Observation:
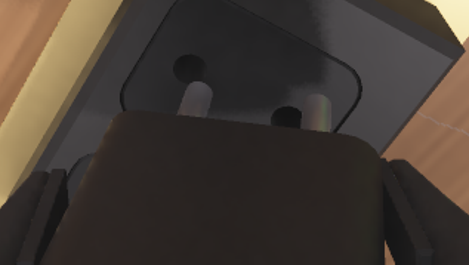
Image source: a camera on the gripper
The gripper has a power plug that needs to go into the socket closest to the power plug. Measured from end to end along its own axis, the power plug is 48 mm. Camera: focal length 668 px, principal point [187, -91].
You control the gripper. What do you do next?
Tilt the power plug's back end 10° right and 5° to the near side, pivoting on its leading end. Turn it 32° clockwise, as seen from its back end. Move the power plug 3 mm left and 2 mm to the far side. Then slide it straight in.

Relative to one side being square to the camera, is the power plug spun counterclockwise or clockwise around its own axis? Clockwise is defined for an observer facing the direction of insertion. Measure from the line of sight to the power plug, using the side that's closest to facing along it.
counterclockwise

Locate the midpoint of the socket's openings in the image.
[239, 95]

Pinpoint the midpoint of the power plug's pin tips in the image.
[257, 96]

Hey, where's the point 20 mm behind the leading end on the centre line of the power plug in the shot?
[236, 191]

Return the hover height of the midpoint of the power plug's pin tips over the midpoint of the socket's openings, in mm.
4

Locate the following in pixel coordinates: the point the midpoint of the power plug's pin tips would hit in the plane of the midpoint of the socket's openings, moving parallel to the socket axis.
[256, 82]

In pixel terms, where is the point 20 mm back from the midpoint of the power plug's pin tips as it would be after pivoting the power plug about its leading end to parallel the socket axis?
[263, 182]
